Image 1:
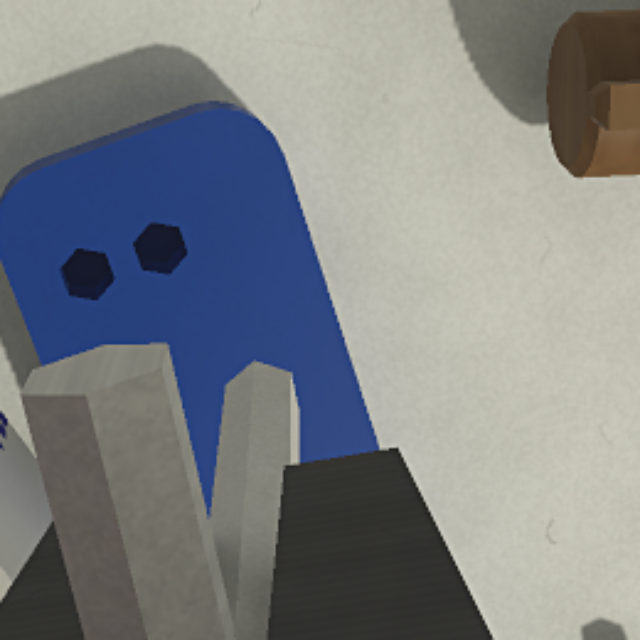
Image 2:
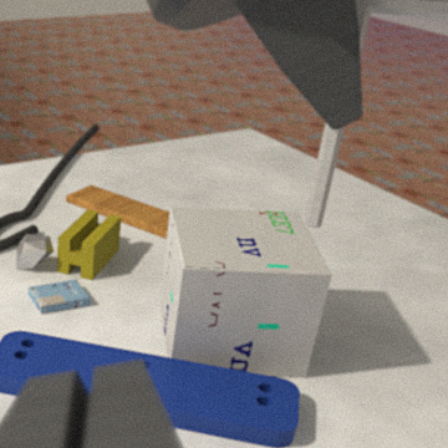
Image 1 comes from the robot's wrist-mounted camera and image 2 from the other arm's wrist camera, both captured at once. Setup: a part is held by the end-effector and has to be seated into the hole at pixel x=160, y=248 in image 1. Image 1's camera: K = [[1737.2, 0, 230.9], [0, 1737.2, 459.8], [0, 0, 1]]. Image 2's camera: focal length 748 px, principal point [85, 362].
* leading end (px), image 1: [262, 395]
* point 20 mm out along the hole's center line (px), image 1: [172, 285]
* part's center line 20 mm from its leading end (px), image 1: [256, 493]
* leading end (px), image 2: [312, 225]
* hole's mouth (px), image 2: [264, 401]
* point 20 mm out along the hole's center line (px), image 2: [273, 358]
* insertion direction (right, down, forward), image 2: [-0.04, 0.82, 0.57]
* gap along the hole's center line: 75 mm
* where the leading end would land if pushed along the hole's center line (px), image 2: [269, 408]
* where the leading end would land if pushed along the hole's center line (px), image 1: [184, 218]

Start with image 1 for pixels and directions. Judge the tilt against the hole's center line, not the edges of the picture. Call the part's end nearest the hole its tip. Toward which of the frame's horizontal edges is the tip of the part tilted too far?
Toward the top edge

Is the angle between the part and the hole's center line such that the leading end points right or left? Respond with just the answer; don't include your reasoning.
right

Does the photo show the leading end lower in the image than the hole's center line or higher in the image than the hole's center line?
higher

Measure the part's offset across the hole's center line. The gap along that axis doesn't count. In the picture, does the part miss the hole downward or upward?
It misses upward in the picture.

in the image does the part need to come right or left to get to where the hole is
left

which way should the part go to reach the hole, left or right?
left

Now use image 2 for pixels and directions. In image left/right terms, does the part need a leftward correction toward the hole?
Yes

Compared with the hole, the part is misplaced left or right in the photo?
Right
